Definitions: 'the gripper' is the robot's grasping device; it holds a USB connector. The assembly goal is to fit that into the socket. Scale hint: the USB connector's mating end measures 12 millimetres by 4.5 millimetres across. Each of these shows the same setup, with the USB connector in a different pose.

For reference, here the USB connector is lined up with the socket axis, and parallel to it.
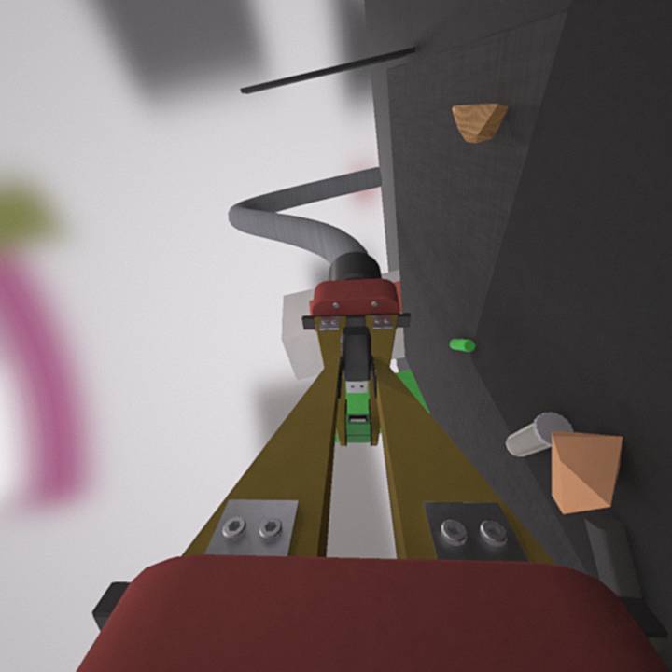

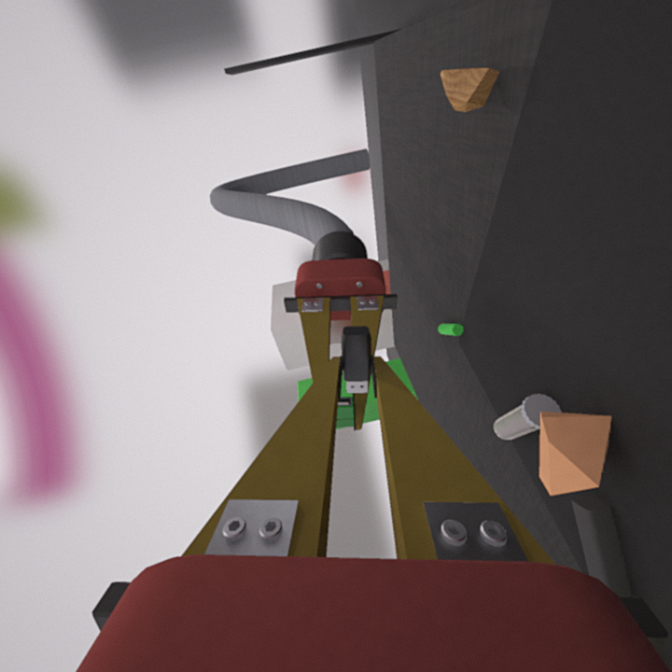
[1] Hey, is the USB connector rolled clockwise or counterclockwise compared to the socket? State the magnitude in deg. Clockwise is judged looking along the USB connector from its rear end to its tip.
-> clockwise, 1°
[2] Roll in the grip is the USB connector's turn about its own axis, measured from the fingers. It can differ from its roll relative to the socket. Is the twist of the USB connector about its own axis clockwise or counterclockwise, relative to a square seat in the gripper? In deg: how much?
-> 0°
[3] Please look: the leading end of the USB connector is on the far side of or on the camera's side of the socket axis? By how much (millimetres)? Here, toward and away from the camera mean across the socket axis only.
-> camera's side, 0.5 mm
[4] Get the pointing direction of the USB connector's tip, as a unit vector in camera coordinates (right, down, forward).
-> [0.06, 0.75, 0.65]
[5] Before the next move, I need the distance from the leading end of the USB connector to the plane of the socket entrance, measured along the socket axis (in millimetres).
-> 11.9 mm

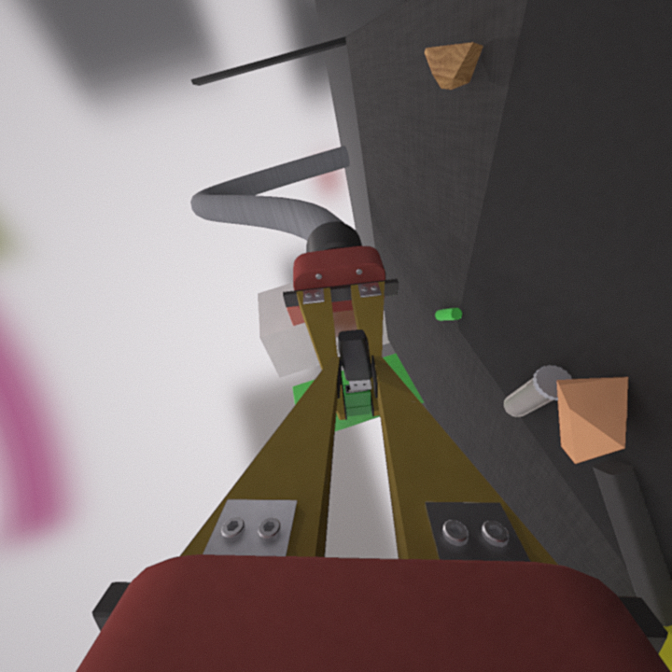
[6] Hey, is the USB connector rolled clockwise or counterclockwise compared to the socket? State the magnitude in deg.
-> clockwise, 6°
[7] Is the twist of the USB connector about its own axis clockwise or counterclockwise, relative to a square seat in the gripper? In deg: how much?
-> 0°
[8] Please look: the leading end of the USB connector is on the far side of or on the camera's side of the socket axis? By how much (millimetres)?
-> far side, 0.1 mm
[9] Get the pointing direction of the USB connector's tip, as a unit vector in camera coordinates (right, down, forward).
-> [0.16, 0.67, 0.73]
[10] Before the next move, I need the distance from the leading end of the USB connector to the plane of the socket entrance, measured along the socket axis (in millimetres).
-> 0.8 mm

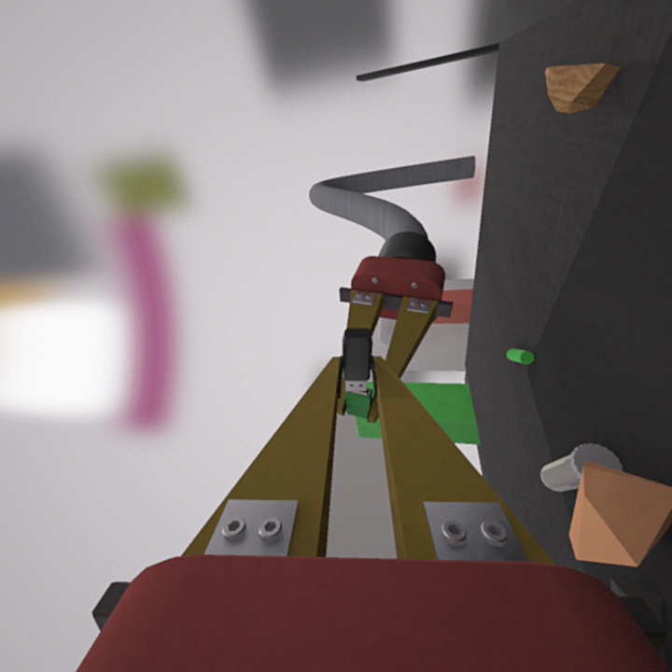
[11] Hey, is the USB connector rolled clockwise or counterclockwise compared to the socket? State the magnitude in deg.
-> counterclockwise, 17°
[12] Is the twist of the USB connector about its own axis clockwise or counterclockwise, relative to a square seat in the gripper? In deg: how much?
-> 0°
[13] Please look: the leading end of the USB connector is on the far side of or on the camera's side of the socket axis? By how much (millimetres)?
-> camera's side, 6.0 mm
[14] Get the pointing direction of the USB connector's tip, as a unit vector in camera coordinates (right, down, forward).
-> [0.03, 0.71, 0.70]
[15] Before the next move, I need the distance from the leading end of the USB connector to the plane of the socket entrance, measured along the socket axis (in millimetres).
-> 9.4 mm

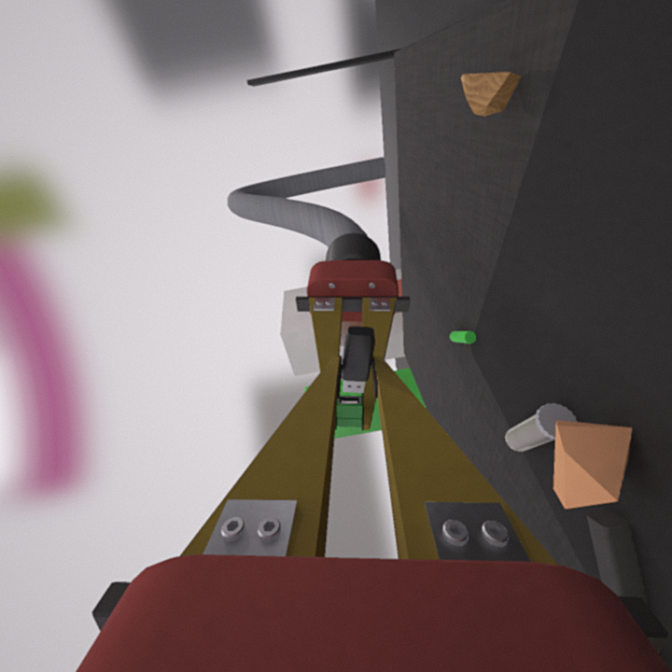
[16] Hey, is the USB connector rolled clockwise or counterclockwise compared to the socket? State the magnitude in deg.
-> counterclockwise, 1°
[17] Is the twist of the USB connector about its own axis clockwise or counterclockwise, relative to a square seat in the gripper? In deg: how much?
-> 0°
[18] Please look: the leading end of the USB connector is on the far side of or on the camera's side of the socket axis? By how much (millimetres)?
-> far side, 0.7 mm
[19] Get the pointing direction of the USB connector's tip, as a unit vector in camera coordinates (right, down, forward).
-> [-0.05, 0.75, 0.66]
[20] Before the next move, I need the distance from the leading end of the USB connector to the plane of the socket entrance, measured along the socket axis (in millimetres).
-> 9.0 mm

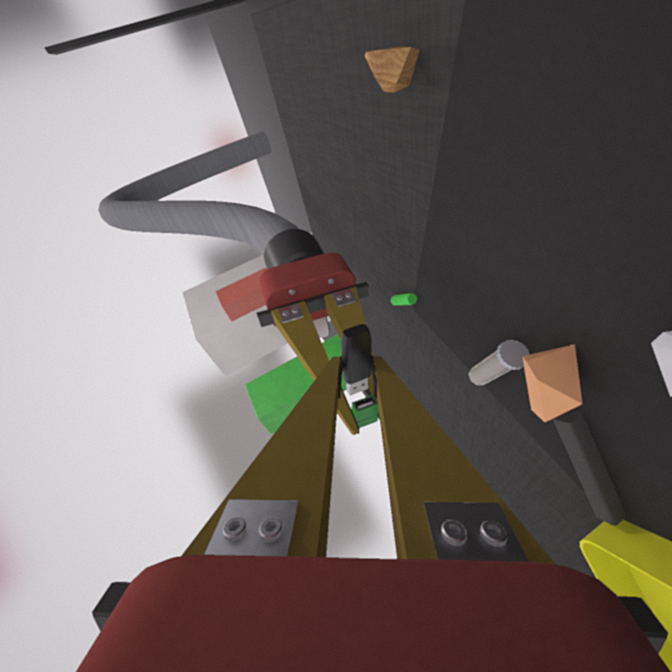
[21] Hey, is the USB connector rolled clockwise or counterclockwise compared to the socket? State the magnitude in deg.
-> counterclockwise, 6°
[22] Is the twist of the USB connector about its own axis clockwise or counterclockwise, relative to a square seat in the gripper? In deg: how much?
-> counterclockwise, 27°
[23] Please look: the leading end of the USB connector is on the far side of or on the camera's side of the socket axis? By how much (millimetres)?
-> camera's side, 0.4 mm
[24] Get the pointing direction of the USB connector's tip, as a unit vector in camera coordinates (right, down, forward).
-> [0.06, 0.75, 0.65]
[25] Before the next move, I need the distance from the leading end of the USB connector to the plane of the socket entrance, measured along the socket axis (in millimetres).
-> 15.5 mm

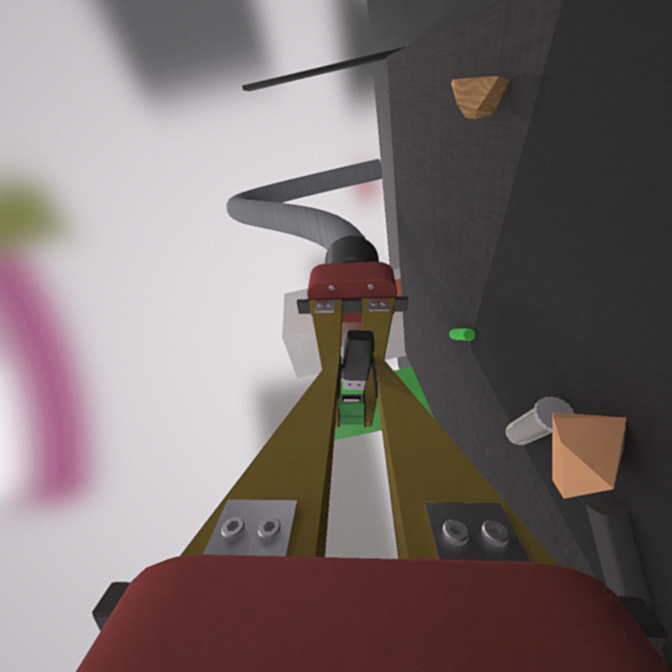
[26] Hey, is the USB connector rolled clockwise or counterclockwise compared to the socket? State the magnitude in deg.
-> 0°
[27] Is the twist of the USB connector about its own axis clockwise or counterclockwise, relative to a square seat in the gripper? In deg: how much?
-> 0°
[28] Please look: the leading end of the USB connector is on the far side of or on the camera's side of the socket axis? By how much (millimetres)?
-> camera's side, 1.8 mm
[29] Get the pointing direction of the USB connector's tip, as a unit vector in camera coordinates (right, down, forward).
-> [-0.03, 0.67, 0.74]
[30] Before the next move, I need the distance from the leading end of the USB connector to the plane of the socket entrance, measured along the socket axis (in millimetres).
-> 13.2 mm
